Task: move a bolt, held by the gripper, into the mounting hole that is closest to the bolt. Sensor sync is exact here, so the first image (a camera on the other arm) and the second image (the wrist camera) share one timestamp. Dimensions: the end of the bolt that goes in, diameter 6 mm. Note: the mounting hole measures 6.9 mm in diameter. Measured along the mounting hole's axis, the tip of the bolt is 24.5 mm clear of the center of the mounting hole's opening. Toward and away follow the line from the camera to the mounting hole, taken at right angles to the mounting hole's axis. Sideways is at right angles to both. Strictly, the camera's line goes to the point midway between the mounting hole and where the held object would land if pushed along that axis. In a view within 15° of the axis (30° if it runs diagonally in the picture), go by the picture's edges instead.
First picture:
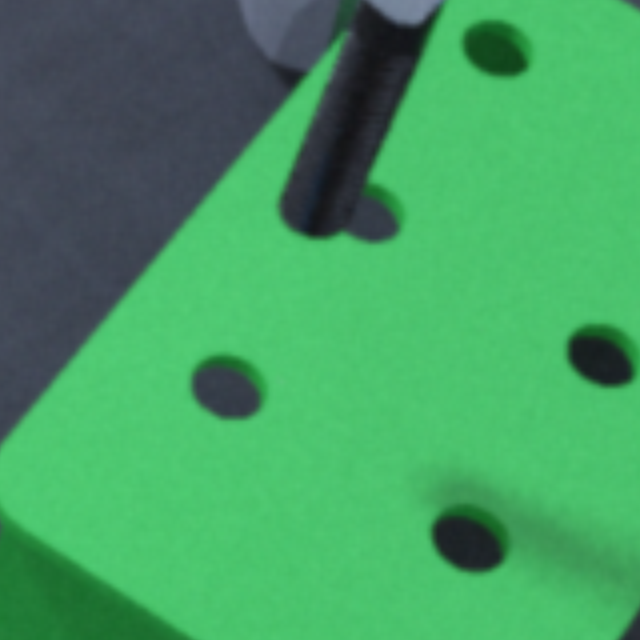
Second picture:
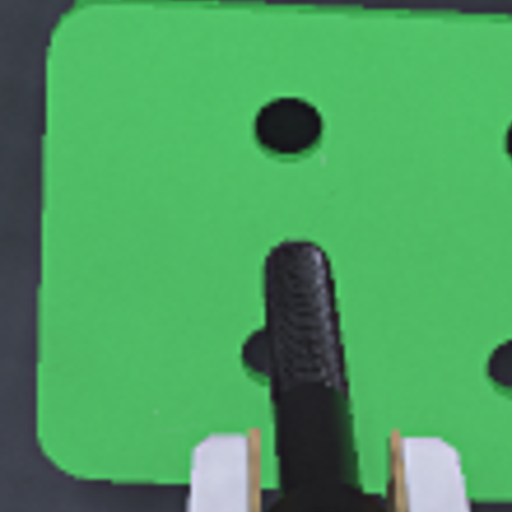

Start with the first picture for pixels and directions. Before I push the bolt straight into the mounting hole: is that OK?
Yes. It's lined up and straight, so slide it straight in.
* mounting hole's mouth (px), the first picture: [228, 387]
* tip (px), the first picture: [312, 213]
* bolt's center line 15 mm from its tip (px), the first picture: [367, 84]
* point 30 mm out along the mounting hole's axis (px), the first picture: [330, 167]
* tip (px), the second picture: [297, 269]
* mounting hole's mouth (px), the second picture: [288, 130]
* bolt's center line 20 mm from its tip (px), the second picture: [311, 407]
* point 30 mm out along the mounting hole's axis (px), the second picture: [298, 302]
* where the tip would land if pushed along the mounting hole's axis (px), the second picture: [288, 132]
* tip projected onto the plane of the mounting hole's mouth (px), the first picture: [231, 388]
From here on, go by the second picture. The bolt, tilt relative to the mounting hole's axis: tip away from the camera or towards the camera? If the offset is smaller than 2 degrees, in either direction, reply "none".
none
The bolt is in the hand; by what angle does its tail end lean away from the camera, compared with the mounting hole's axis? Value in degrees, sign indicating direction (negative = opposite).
-1
